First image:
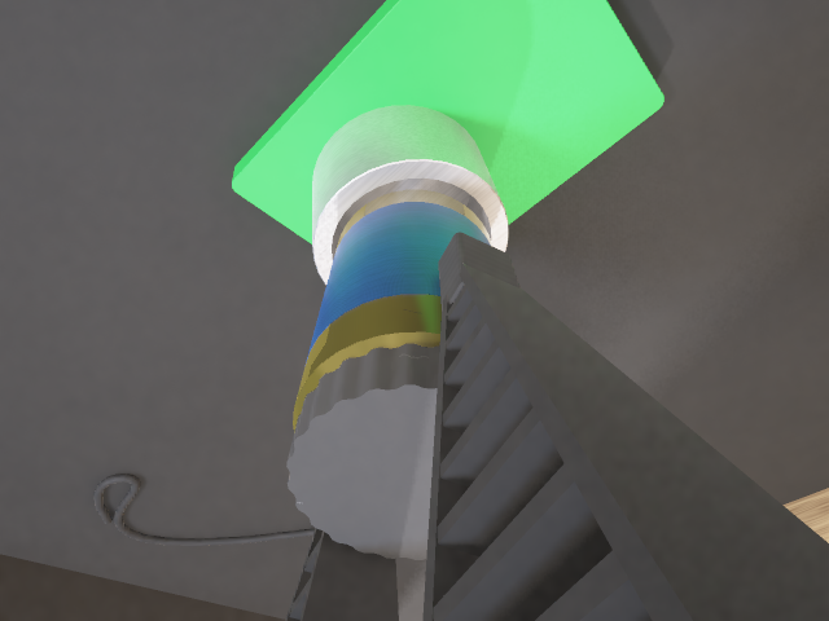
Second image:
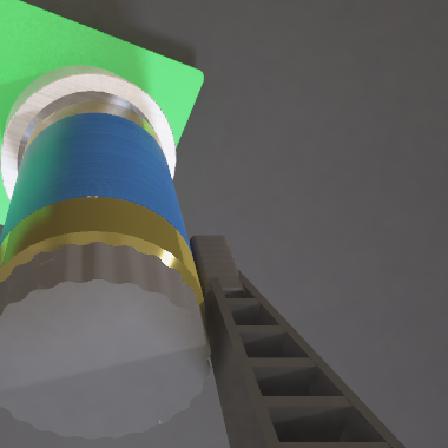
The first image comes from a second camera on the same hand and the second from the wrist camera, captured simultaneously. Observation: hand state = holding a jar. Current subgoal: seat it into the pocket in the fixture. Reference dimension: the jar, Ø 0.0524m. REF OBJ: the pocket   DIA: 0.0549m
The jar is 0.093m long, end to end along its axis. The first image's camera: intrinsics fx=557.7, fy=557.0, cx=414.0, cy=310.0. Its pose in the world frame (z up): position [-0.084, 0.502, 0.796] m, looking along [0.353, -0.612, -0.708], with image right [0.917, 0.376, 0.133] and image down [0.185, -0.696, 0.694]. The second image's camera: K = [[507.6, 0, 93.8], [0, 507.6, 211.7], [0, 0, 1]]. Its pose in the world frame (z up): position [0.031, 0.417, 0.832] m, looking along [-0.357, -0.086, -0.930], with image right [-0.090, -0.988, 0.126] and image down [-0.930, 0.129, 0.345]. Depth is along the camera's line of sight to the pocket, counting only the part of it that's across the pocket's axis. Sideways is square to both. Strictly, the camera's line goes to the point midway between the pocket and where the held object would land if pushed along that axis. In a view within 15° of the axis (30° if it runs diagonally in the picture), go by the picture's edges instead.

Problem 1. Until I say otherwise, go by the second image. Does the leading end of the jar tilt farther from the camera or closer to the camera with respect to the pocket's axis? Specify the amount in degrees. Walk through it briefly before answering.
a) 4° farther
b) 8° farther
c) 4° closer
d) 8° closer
Leading end at (94, 167)
50 mm back along its center line: (94, 249)
If it were straight, that would be at (117, 215)
The difference has a component of 23.0 px farther from the camera
At about 3.25 px/mm, that's 23.0 / 3.25 = 7.1 mm
Its rear end leans asin(7.1 / 50) = 8° that way, so its leading end points closer to the camera
Answer: d
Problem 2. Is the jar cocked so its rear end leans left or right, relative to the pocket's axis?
Left
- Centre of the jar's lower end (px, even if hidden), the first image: (414, 262)
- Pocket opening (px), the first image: (412, 248)
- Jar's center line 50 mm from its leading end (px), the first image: (414, 351)
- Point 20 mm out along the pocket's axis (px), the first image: (420, 287)
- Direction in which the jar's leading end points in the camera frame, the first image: [0.00, -0.54, 0.84]
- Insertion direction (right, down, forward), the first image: [-0.13, -0.69, 0.71]
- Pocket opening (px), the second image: (90, 164)
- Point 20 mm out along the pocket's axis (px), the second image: (97, 179)
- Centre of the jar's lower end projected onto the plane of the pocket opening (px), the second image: (92, 163)
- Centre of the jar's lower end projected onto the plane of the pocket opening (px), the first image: (412, 251)
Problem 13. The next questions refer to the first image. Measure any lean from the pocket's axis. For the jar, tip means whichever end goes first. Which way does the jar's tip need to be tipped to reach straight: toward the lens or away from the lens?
Toward the lens, by 13°.
